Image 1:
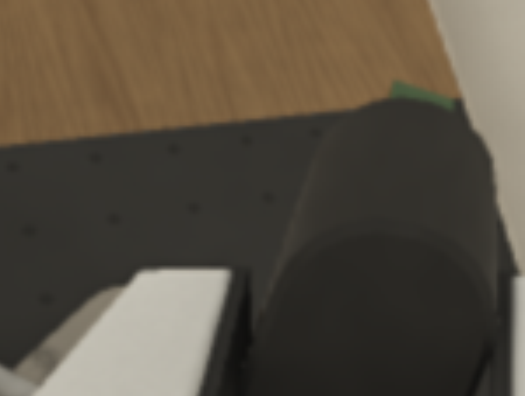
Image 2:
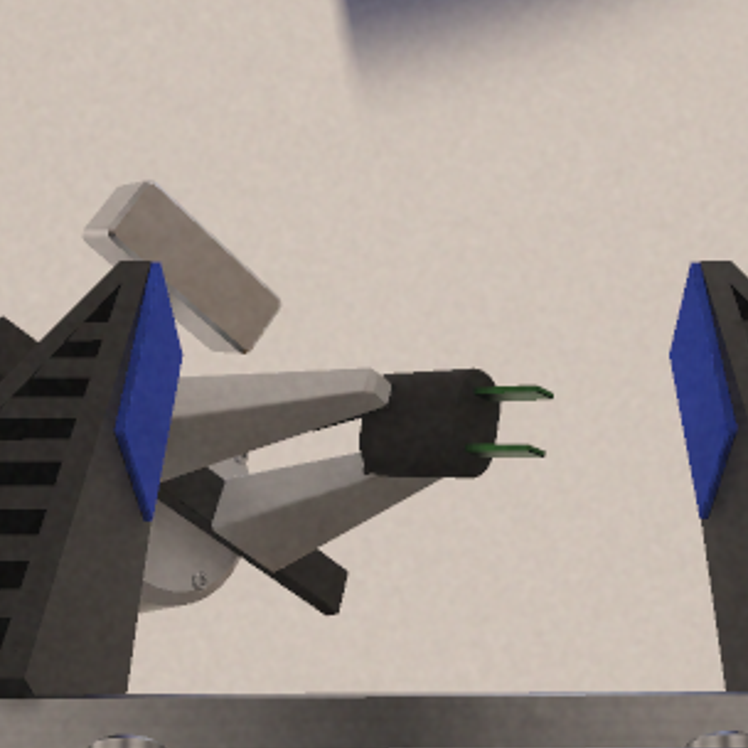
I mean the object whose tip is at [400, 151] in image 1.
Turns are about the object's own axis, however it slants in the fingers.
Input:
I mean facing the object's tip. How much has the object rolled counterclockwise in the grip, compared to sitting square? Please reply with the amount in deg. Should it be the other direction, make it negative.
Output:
+18
